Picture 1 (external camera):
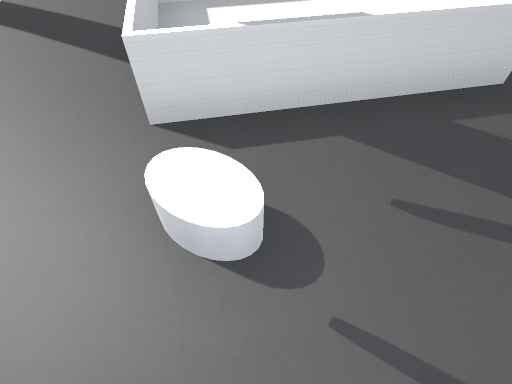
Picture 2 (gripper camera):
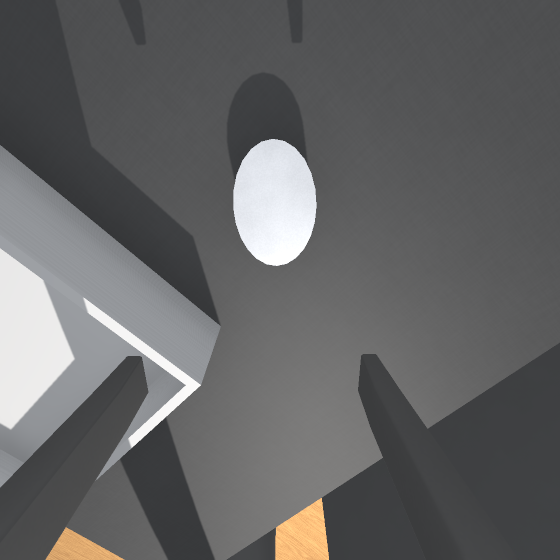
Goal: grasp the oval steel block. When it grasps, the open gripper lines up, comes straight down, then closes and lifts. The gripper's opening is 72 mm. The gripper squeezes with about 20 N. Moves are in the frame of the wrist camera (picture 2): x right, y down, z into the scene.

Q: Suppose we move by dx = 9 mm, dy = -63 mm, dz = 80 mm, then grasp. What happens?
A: It's held firmly, and lifts cleanly.

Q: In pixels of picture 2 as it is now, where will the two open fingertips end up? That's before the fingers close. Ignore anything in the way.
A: [217, 226] and [342, 225]

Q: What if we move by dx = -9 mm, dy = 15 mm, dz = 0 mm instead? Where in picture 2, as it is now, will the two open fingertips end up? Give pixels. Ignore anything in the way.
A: [118, 419] and [332, 417]

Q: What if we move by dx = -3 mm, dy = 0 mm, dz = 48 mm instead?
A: [178, 346] and [328, 345]

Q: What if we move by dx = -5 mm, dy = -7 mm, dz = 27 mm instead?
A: [158, 340] and [331, 339]

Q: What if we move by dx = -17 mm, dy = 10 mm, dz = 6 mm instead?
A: [103, 397] and [306, 395]
